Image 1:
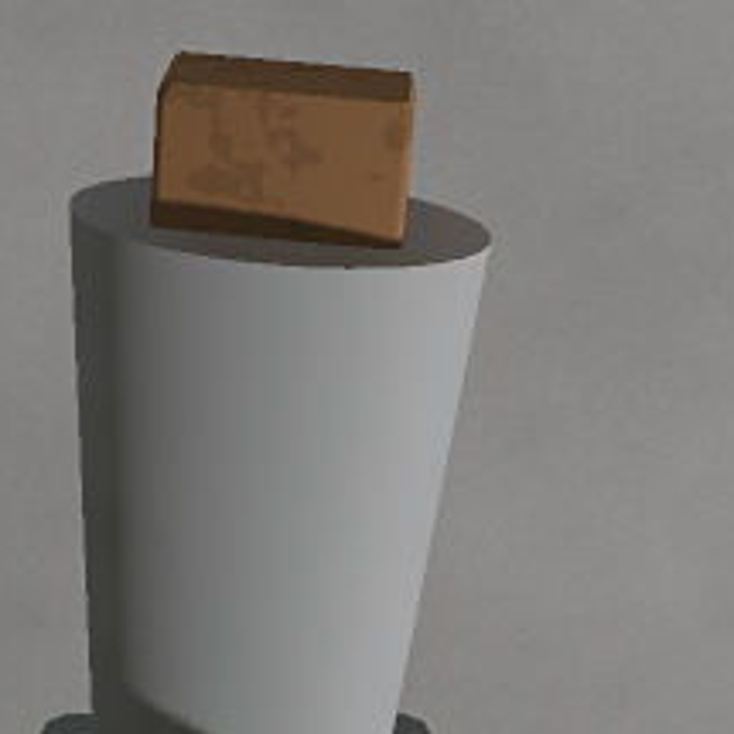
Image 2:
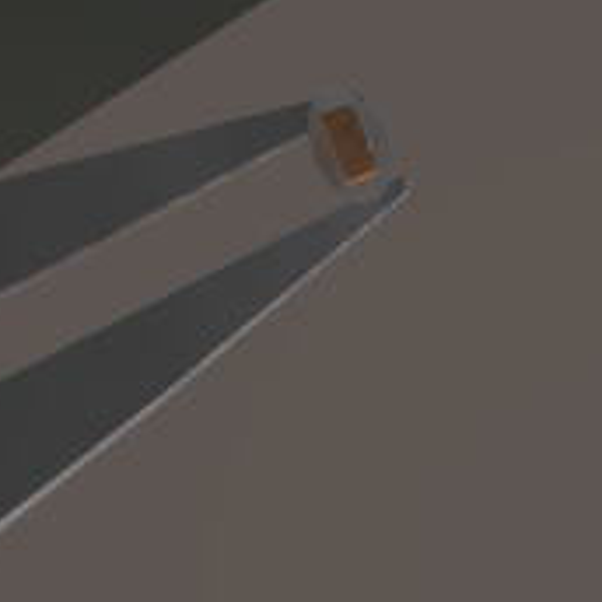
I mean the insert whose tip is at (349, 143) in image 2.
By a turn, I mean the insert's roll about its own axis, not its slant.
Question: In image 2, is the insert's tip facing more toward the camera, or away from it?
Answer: toward
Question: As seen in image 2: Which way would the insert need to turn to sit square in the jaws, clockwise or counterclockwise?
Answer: counterclockwise
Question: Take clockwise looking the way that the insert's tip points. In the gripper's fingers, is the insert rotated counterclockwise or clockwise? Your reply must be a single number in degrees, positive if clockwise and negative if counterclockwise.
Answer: -5
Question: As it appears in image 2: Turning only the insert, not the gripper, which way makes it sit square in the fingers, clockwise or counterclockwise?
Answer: counterclockwise
